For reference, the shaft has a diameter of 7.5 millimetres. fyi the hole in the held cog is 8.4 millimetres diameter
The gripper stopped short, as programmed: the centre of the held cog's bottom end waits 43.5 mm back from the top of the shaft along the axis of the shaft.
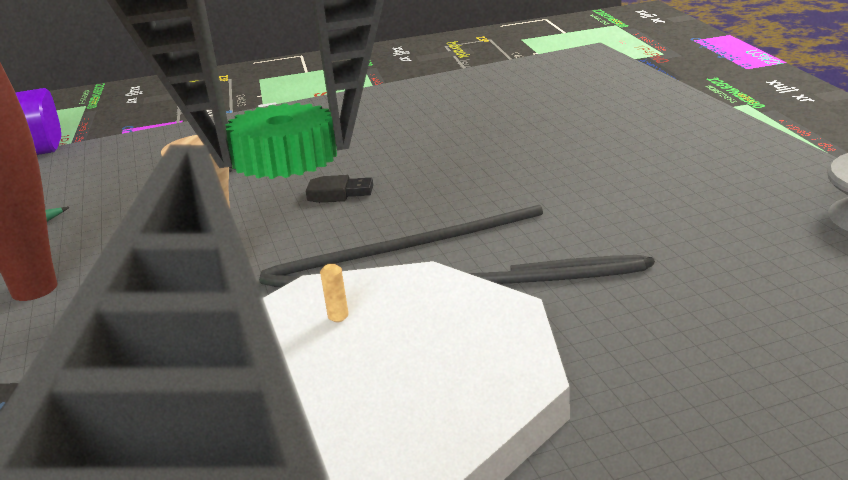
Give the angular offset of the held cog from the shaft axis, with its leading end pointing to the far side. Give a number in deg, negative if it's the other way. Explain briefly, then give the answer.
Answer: If it were straight, the held cog would be seen about 69° from end-on
It's seen about 70° from end-on
Its top leans 70 - 69 = 1° to the far side, so its leading end points to the near side
So: -1
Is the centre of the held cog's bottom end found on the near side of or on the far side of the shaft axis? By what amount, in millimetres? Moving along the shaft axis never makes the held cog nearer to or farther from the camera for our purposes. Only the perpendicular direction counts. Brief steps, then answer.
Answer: Leading end at (284, 158), shaft at (330, 266)
Gap along the axis ≈ 43.5 mm
Pushed straight on, it lands at (305, 276)
Its miss has a component of 5.6 px to the near side
Scale that way ≈ 1.39 px/mm
Offset = 5.6 / 1.39 = 4.0 mm
So: 4.0 mm to the near side
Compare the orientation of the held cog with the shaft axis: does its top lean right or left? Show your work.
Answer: Leading end at (284, 158)
10 mm back along its center line: (280, 128)
If it were straight, that would be at (279, 128)
The difference has a component of 1.2 px right
At about 3.23 px/mm, that's 1.2 / 3.23 = 0.4 mm
Its top leans asin(0.4 / 10) = 2° that way, so its leading end points left
So: right
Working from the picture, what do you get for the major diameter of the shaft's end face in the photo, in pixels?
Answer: 12
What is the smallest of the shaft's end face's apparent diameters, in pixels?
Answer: 6
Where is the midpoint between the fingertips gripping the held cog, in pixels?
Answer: (283, 148)
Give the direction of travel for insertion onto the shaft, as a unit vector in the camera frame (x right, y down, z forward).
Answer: [0.10, 0.88, 0.46]
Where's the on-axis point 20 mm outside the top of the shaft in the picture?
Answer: (321, 214)
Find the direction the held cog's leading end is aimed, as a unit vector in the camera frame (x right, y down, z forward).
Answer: [0.06, 0.89, 0.44]
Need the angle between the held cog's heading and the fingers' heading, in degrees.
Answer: 2
